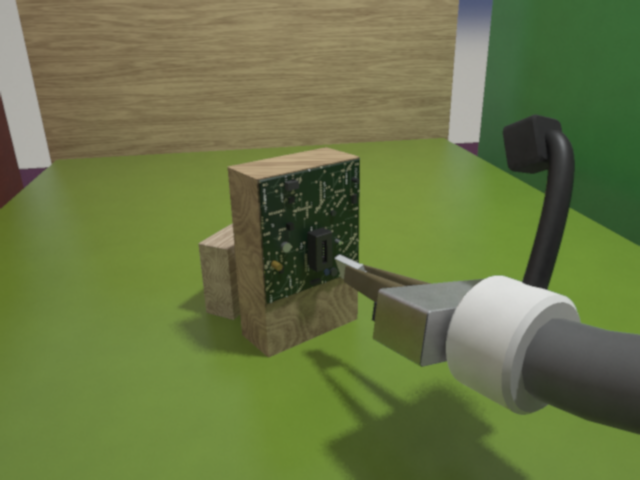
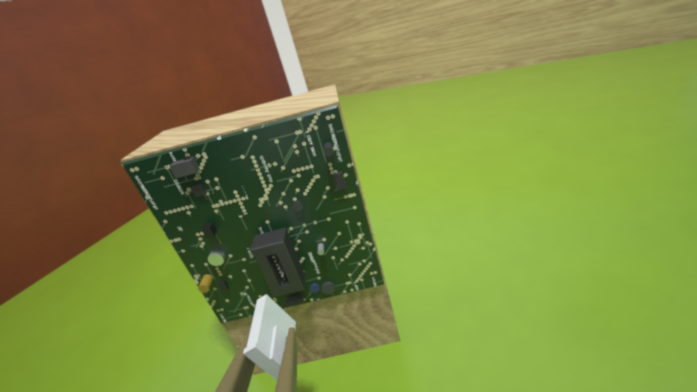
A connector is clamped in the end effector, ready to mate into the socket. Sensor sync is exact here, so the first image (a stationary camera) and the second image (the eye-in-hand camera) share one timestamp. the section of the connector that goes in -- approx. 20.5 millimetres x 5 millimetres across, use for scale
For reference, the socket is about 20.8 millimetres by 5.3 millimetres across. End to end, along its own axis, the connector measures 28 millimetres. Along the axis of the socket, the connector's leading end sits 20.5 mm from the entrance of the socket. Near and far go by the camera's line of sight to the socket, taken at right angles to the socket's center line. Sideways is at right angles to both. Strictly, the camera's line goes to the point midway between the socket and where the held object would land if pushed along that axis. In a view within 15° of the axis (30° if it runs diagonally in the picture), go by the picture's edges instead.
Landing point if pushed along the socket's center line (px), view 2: [281, 279]
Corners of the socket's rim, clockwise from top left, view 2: [265, 256], [276, 253], [290, 285], [280, 287]
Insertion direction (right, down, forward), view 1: [-0.60, -0.30, 0.74]

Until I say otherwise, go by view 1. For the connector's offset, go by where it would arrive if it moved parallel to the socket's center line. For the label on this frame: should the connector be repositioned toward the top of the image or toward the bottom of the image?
Top

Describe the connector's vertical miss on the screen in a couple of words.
Too far down
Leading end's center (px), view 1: [340, 266]

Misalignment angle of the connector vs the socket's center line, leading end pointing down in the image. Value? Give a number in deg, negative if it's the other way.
+2

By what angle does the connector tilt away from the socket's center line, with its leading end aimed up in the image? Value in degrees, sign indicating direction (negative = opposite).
-2

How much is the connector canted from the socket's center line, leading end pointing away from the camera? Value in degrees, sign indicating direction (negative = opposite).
0

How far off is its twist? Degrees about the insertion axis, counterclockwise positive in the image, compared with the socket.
+19
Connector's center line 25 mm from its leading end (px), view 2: [269, 360]
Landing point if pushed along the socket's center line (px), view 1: [324, 258]

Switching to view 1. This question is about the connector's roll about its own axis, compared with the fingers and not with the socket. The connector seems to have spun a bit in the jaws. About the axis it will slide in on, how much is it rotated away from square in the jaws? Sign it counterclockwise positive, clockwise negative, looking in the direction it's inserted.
32°

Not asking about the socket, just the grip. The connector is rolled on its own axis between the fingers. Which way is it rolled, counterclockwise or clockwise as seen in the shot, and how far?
Counterclockwise, 32°
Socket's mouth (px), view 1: [324, 252]
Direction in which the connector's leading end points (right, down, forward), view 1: [-0.62, -0.28, 0.74]
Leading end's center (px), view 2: [277, 310]

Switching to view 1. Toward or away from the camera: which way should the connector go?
Toward the camera

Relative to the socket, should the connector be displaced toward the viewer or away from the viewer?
Toward the viewer
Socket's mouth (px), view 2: [278, 271]
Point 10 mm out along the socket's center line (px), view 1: [332, 256]
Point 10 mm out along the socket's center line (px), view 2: [276, 285]
